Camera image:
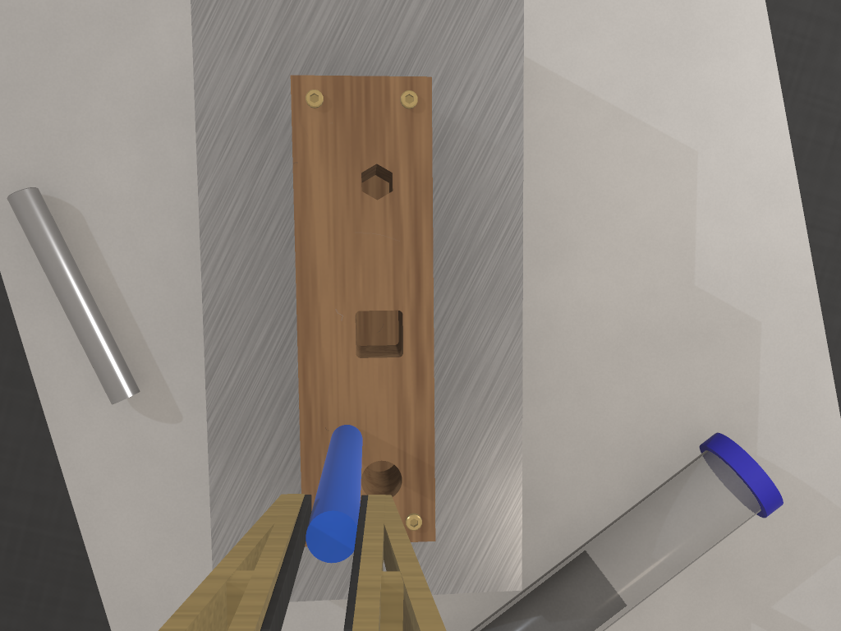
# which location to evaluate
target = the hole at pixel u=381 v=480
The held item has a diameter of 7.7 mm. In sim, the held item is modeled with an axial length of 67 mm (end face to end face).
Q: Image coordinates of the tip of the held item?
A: [346, 440]
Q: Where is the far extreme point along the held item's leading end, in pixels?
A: [346, 455]
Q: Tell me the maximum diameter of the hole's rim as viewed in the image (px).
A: 41 px
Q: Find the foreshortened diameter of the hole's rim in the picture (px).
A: 39 px
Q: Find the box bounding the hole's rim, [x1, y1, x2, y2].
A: [361, 460, 401, 500]
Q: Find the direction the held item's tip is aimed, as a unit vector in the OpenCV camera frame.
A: [-0.08, -0.03, 1.00]
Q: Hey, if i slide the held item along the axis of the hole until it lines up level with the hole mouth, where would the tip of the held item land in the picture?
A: [346, 438]
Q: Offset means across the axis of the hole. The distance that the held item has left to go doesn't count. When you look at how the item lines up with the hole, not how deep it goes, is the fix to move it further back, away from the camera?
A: Yes
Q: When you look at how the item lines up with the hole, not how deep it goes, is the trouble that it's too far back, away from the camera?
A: No
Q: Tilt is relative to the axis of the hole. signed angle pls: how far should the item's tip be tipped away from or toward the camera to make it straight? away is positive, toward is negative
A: -4°
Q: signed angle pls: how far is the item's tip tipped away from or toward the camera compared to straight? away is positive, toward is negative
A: +4°
